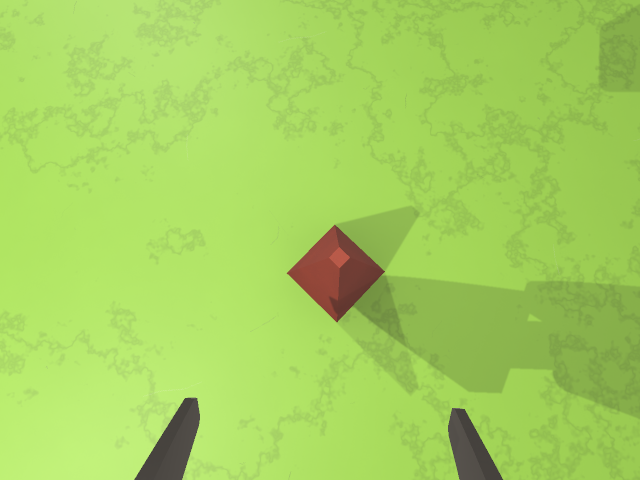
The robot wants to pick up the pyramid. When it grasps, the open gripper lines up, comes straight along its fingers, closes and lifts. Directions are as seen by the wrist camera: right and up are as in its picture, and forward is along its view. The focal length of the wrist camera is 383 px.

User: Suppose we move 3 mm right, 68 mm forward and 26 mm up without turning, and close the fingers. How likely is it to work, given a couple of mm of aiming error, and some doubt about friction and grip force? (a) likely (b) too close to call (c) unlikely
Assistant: c

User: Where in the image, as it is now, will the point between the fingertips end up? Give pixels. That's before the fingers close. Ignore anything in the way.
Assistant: (327, 301)

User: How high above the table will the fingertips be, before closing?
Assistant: 29 mm

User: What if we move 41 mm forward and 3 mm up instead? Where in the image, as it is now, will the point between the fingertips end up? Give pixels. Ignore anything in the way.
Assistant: (322, 363)

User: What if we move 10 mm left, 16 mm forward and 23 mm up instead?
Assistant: (296, 332)

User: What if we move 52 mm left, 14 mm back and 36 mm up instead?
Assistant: (148, 310)

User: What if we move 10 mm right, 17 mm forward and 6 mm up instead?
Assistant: (349, 376)

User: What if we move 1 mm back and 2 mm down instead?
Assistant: (323, 419)

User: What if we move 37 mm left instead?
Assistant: (212, 412)

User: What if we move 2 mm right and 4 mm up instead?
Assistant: (330, 400)

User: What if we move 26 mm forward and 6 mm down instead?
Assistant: (322, 398)
